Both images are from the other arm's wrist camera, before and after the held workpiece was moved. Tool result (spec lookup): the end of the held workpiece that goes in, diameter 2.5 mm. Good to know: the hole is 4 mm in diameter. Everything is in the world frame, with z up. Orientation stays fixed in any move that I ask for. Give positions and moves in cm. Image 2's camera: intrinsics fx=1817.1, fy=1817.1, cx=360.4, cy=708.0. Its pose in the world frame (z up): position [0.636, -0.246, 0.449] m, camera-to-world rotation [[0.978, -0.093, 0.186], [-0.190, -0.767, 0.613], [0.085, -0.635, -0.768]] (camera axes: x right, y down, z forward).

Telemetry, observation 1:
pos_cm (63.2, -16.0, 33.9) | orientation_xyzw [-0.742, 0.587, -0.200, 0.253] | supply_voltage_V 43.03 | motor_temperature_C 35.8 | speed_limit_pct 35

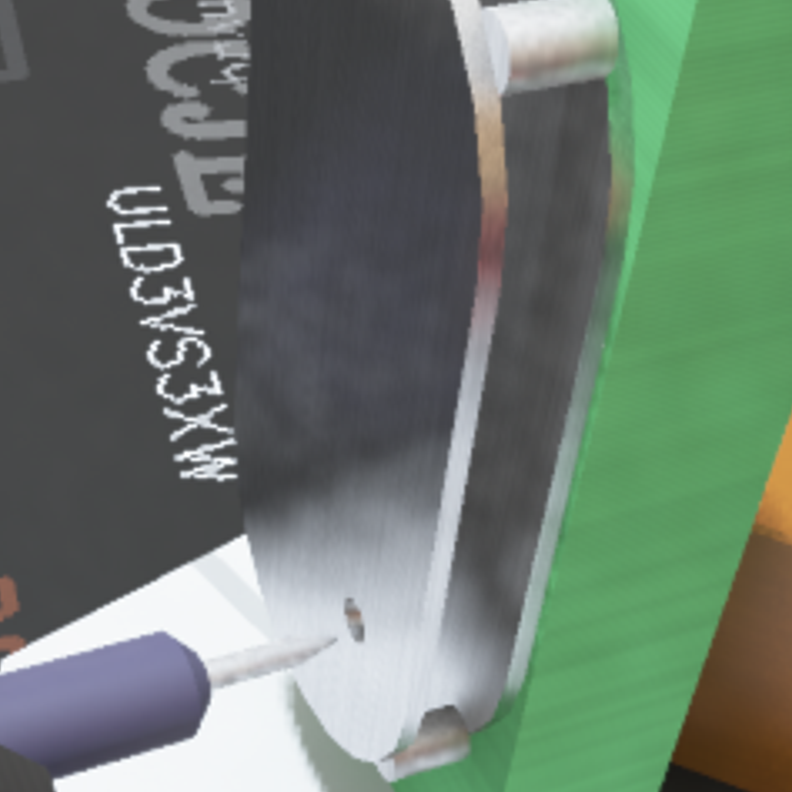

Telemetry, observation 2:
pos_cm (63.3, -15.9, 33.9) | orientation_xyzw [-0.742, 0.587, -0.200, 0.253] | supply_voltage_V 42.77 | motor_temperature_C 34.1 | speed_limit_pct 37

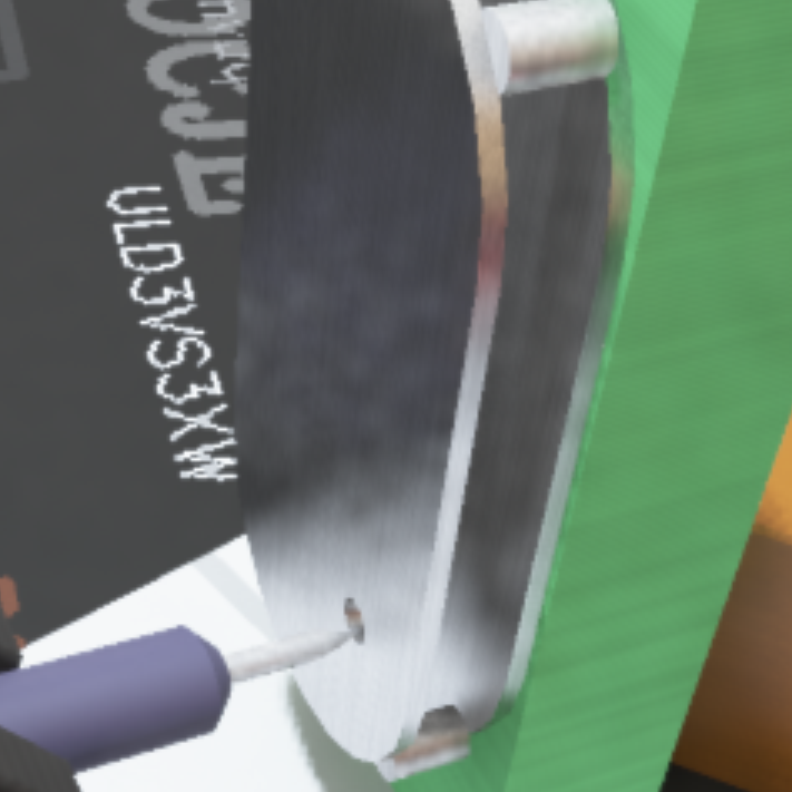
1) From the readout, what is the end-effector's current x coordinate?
63.3 cm
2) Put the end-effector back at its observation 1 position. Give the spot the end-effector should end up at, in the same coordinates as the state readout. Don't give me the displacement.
(63.2, -16.0, 33.9)
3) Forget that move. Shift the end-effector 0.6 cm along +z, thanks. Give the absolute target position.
(63.3, -15.9, 34.5)
